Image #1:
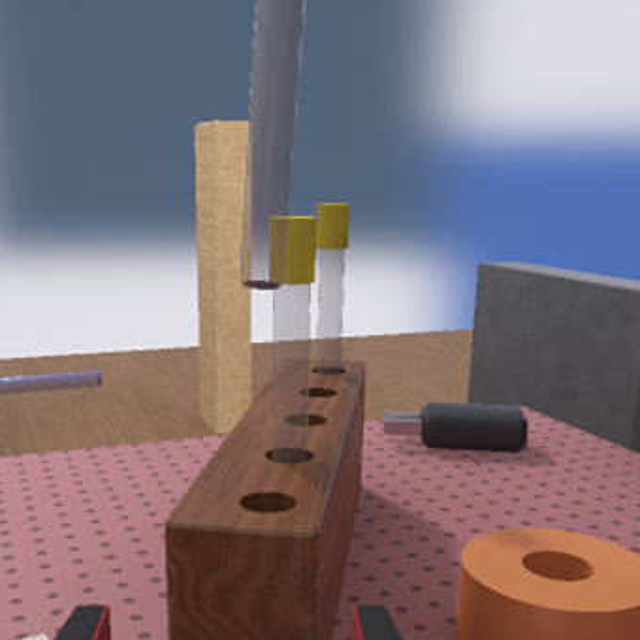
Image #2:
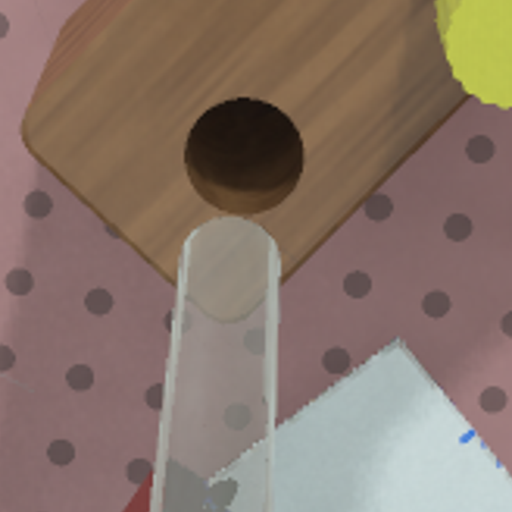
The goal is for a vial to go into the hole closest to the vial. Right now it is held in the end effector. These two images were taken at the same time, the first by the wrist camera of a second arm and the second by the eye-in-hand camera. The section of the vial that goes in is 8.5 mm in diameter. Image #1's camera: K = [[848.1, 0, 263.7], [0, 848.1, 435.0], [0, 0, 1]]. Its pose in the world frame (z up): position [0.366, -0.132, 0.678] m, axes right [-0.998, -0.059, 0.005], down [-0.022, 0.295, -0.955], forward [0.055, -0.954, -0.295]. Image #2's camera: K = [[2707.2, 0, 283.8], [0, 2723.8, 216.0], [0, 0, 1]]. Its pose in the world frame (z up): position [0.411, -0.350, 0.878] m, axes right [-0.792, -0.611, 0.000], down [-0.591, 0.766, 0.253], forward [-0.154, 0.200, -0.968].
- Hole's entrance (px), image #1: (267,502)
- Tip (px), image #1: (261,285)
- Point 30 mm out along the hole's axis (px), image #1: (268,361)
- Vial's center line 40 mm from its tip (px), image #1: (276,61)
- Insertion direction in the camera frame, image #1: [-0.01, 0.96, 0.30]
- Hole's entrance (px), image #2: (244,156)
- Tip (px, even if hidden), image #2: (230,259)
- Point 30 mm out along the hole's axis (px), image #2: (239,234)
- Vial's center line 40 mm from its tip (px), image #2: (213,479)
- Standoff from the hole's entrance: 45 mm
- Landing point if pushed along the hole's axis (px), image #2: (239,138)
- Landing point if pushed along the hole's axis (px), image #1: (260,499)

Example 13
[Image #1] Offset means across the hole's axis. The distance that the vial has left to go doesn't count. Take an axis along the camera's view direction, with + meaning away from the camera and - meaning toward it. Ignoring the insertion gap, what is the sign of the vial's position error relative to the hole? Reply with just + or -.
+

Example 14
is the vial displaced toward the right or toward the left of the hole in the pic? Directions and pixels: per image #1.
toward the left

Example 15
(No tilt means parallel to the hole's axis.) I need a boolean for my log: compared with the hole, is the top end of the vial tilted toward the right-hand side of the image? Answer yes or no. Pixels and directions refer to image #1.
yes

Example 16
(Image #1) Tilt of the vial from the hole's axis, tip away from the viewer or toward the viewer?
Away

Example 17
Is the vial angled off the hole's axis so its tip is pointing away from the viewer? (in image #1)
Yes

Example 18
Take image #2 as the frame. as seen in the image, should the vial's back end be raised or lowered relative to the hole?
it should be raised.

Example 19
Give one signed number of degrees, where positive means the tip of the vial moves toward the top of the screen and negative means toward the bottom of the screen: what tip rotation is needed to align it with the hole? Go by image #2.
-7
